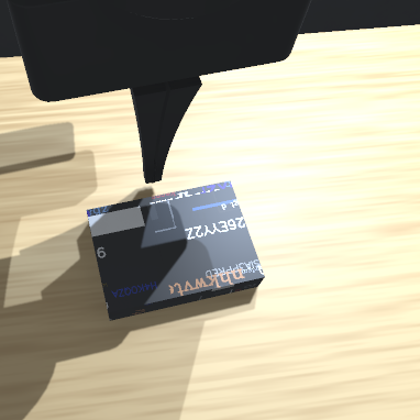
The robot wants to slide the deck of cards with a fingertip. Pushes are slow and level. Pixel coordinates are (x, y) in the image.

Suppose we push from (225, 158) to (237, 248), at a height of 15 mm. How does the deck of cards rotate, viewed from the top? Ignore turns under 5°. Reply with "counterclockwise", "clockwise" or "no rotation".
clockwise

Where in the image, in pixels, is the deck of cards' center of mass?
(172, 248)

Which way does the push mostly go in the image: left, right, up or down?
down
